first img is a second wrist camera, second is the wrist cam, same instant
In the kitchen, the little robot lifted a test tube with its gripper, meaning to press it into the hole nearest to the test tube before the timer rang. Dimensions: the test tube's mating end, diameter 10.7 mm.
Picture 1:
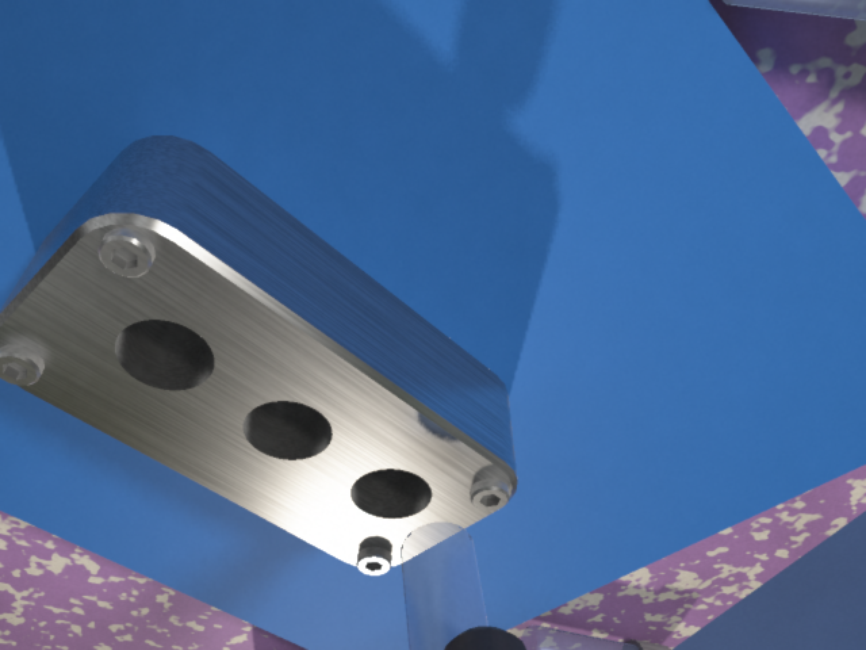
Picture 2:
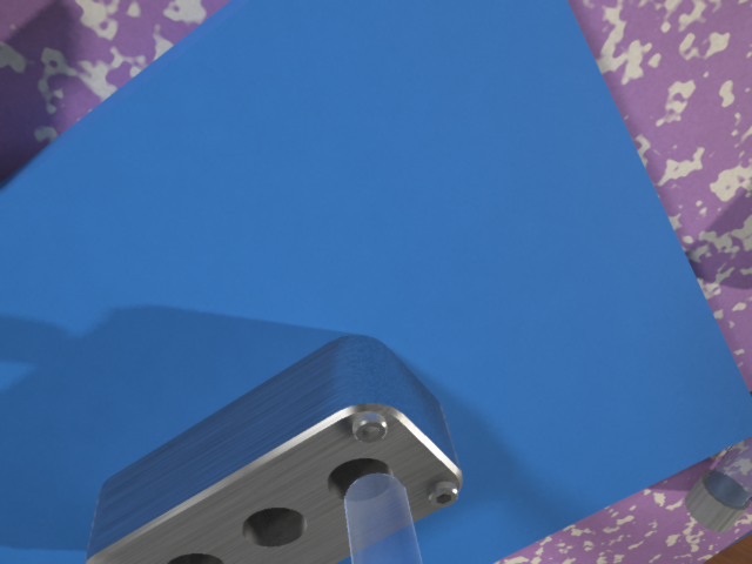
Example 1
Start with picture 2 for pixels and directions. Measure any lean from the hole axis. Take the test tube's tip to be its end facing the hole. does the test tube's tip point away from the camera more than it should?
yes
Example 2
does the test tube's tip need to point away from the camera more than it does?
no
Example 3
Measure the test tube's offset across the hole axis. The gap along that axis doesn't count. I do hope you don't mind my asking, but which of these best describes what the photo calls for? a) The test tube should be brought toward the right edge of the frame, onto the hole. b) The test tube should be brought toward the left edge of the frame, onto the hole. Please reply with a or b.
b
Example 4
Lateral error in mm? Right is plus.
2.2 mm
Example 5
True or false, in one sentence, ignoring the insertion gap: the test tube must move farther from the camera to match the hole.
True, it must move farther from the camera.
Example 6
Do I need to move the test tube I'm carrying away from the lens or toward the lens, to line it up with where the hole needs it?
I need to move it away from the lens.
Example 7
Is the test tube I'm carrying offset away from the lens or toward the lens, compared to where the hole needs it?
It's offset toward the lens.
